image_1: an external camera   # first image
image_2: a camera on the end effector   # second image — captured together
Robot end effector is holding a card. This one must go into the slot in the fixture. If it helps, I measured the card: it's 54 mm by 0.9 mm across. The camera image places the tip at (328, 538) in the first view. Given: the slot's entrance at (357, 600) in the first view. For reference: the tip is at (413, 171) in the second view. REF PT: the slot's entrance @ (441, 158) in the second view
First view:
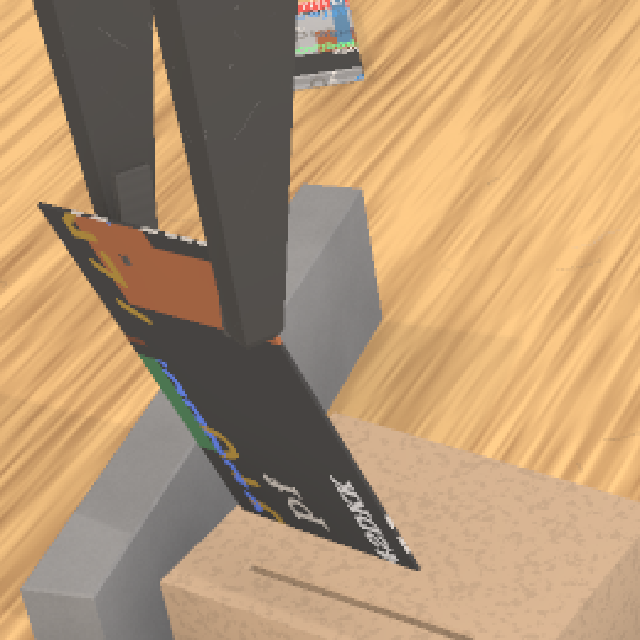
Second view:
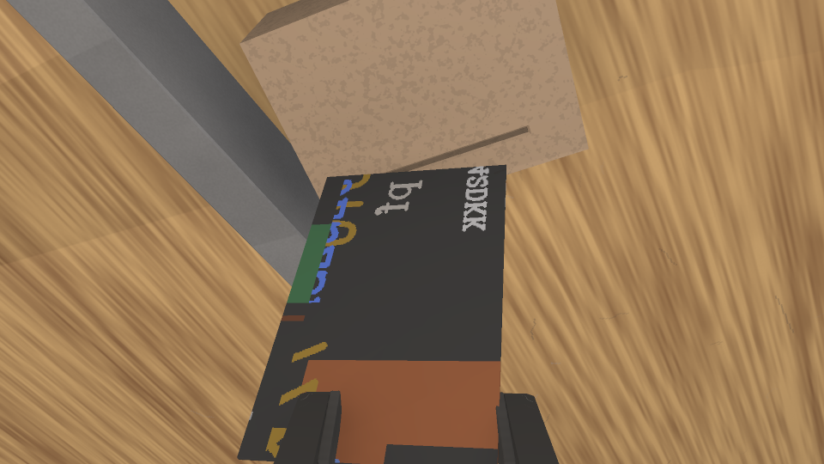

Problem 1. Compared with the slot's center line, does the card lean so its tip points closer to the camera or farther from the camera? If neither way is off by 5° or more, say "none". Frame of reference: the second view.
Closer
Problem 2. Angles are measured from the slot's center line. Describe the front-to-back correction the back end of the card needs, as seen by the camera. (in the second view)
Leaning toward the camera
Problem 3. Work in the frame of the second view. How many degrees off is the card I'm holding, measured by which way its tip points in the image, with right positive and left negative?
8°
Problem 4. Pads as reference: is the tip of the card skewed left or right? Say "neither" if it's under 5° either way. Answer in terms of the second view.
Right
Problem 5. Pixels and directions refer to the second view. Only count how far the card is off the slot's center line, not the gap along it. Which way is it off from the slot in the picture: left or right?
Left
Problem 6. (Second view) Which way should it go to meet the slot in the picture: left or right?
Right
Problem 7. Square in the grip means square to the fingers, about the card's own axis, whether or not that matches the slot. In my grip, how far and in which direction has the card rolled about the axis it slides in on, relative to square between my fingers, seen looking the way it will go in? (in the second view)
12° counterclockwise
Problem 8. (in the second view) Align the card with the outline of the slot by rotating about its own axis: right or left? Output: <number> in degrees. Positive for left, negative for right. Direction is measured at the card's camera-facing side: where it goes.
+9
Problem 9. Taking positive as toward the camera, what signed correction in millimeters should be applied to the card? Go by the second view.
-1.4 mm
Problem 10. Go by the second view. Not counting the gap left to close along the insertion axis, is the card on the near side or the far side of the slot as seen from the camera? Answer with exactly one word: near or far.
near
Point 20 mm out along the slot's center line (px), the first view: (343, 526)
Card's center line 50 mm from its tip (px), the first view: (217, 366)
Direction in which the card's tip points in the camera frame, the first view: [0.33, 0.68, 0.65]
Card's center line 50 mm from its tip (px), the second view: (388, 313)
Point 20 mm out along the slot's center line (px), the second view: (444, 189)
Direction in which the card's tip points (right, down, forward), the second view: [0.12, -0.74, 0.66]
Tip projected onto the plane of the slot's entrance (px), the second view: (413, 155)
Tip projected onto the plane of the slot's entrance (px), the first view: (336, 579)
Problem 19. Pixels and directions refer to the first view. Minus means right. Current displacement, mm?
3.3 mm
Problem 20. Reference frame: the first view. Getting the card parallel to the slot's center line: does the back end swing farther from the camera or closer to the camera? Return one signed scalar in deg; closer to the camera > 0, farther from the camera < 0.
-2
